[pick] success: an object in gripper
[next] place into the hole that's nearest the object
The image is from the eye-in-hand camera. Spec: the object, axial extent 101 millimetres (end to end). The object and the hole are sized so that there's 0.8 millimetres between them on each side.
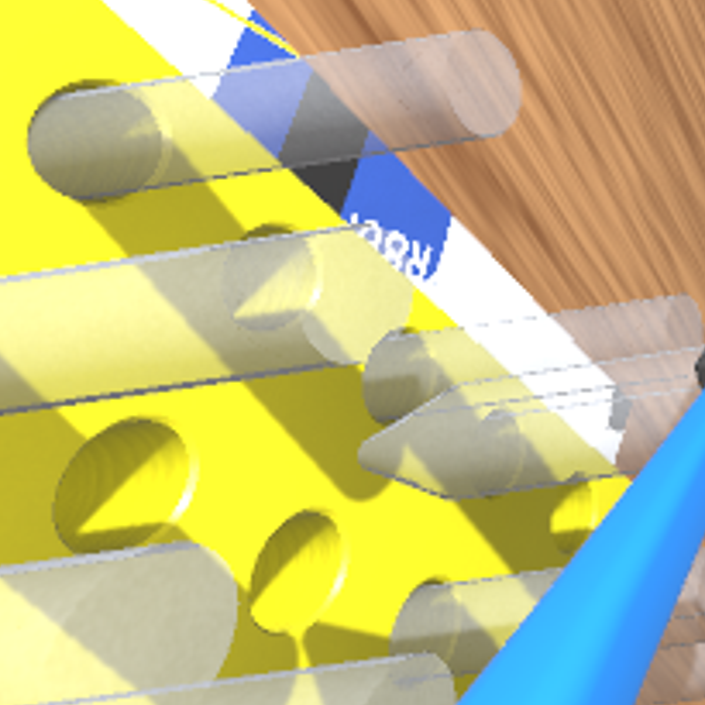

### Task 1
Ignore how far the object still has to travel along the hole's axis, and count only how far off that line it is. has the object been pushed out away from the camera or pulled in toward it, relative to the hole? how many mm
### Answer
pushed out away from the camera, 3.3 mm
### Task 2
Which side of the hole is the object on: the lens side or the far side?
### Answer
the far side
